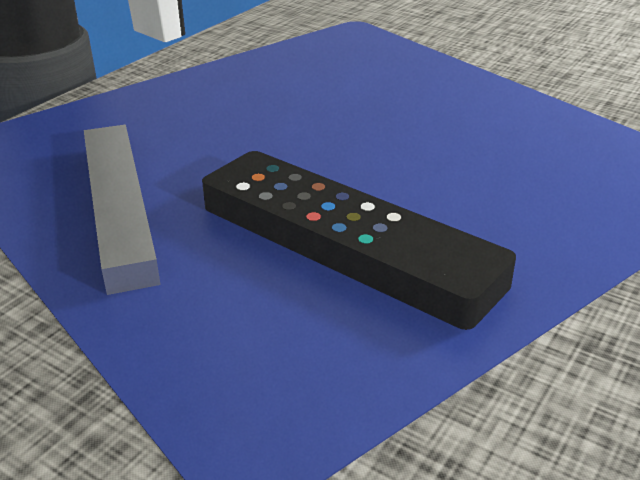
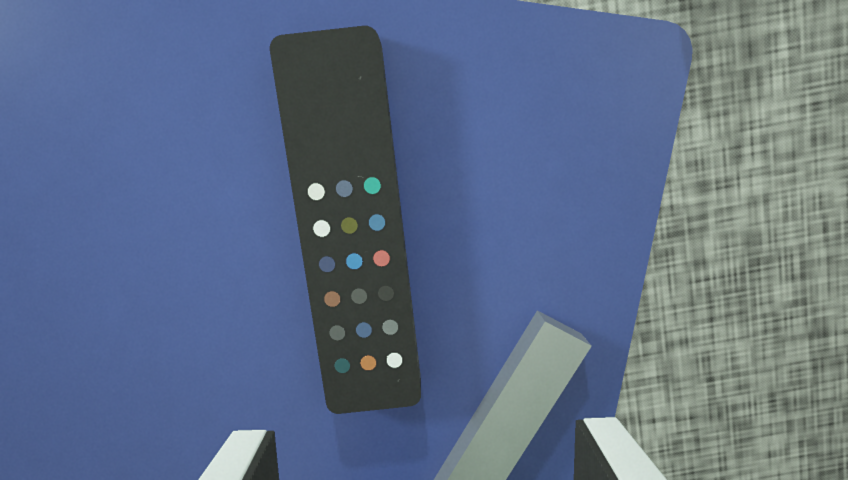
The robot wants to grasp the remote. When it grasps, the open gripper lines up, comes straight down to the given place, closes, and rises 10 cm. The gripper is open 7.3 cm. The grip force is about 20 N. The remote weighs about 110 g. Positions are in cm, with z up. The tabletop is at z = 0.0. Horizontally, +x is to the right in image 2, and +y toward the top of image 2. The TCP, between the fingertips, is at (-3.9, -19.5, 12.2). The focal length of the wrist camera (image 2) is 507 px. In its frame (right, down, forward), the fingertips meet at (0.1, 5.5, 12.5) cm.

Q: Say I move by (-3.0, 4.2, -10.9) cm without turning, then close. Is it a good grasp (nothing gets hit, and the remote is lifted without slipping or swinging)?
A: Yes.

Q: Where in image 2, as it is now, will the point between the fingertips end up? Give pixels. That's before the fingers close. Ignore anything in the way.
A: (354, 221)

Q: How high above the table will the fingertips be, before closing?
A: 1.3 cm

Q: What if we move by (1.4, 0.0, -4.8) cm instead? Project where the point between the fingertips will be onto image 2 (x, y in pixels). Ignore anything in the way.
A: (464, 372)

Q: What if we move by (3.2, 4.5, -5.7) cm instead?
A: (516, 238)
